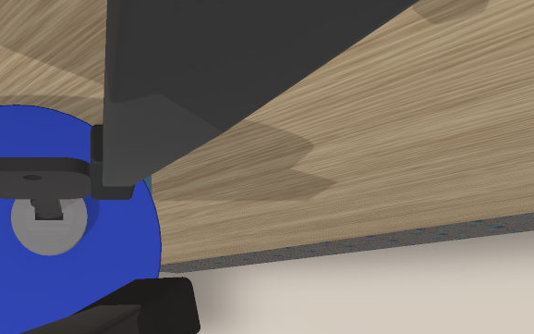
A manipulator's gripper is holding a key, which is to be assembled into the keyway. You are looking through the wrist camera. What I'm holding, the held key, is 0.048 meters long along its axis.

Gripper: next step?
It's lined up and straight, so push it straight in.

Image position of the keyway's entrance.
(49, 216)

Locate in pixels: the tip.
(48, 214)

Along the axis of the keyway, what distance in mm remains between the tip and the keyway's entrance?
Hard to tell when looking along the axis: probably 0 to 14 mm. A side view would settle it.

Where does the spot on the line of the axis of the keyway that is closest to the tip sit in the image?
(48, 214)

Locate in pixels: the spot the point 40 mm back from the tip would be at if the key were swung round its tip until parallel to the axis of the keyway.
(34, 175)

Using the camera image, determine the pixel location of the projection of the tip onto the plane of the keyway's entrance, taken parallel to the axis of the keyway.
(49, 216)
